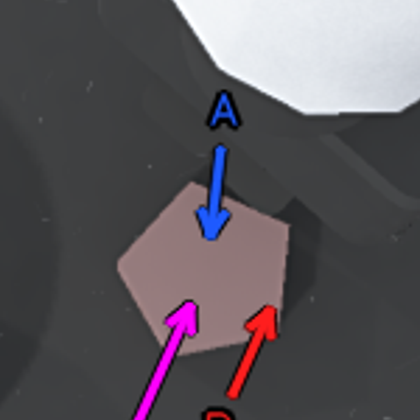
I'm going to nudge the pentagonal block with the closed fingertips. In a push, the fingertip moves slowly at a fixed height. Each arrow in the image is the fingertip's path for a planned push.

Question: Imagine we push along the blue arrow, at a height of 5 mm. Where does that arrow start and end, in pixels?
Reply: From (220, 149) to (210, 234)

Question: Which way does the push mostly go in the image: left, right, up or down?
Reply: down

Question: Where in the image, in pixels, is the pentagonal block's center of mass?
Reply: (206, 274)

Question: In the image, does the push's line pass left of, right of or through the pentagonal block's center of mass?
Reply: Through it

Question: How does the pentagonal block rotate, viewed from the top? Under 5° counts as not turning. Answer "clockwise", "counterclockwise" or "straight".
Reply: straight
